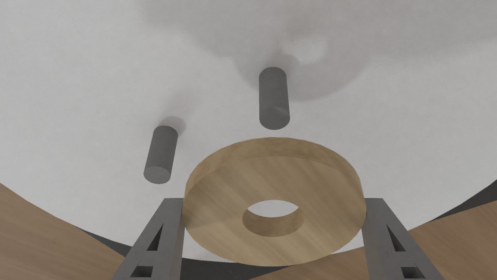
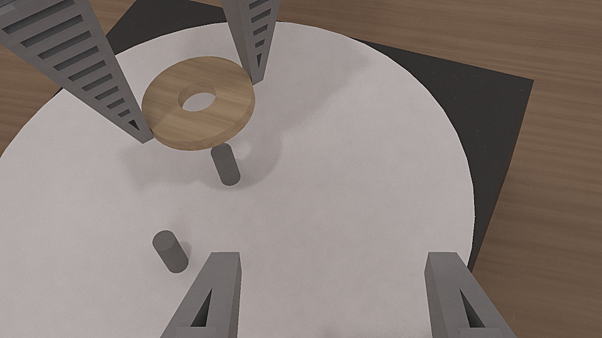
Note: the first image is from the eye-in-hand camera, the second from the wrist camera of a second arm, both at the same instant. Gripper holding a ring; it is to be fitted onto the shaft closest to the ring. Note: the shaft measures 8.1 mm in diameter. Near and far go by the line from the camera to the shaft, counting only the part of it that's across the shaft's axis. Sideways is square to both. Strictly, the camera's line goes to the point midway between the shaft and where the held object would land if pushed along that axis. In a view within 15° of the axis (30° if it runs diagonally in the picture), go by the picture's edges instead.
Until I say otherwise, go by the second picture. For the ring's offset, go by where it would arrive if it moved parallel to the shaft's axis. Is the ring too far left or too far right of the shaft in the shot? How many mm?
Left, 1.3 mm
